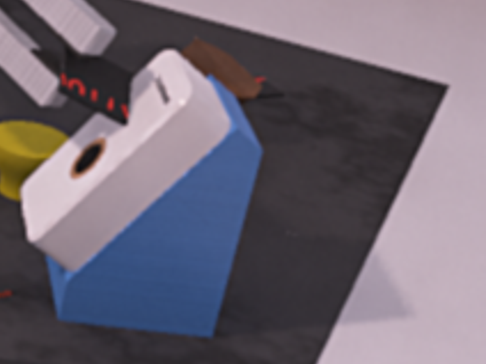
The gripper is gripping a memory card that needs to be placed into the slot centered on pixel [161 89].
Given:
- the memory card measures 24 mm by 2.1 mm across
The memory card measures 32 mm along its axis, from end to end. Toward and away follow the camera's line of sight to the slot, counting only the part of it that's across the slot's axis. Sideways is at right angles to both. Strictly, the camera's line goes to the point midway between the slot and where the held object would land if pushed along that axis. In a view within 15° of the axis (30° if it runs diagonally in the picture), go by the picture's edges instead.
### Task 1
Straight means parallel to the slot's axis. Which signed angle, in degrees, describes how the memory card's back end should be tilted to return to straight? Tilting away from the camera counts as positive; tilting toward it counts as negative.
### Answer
+7°
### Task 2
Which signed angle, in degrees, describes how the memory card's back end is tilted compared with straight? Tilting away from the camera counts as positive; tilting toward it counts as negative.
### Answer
-7°
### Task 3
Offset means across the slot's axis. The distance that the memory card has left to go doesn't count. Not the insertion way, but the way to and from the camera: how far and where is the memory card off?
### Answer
10 mm too far from the camera
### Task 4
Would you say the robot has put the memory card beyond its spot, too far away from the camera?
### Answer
Yes
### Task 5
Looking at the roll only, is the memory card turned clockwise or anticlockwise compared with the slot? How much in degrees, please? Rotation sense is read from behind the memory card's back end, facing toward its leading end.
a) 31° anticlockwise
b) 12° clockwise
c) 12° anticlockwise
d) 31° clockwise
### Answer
d
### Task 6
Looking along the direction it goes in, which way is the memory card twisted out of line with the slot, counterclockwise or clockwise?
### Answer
It's twisted 31° clockwise out of line.
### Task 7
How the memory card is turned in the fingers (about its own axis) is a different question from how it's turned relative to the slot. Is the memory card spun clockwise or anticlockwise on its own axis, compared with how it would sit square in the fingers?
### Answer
clockwise
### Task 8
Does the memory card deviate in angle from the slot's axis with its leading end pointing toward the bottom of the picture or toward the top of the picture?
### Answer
up
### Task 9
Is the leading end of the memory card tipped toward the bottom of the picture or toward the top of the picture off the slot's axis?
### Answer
up
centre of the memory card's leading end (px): (129, 100)
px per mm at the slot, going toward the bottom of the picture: 2.7
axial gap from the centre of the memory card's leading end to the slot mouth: 3 mm
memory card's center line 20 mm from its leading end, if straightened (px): (91, 68)
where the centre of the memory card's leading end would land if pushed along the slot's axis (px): (134, 104)
